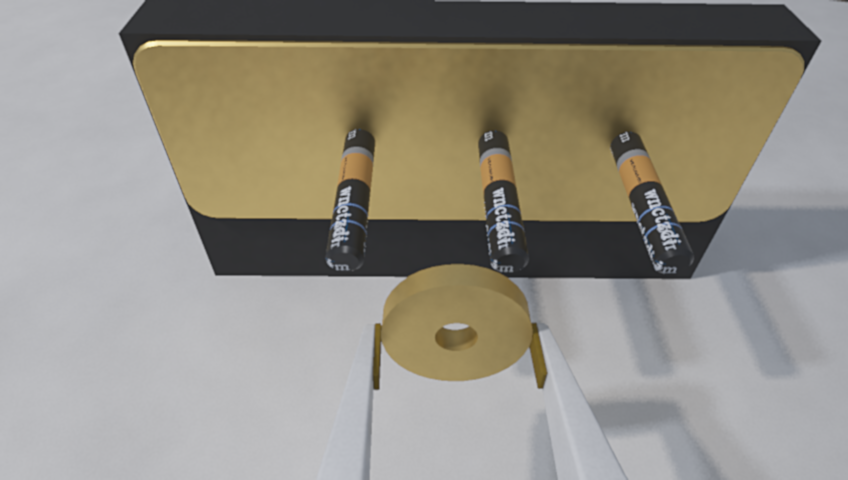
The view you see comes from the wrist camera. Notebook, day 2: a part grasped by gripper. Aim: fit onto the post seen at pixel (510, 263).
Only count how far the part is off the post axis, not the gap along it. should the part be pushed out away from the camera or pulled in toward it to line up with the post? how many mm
pulled in toward the camera, 5.4 mm
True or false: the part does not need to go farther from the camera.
True
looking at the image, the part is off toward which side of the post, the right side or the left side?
the left side
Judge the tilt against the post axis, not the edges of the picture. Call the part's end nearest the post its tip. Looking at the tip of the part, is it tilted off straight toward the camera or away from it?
Away
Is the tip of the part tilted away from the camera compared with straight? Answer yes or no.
yes
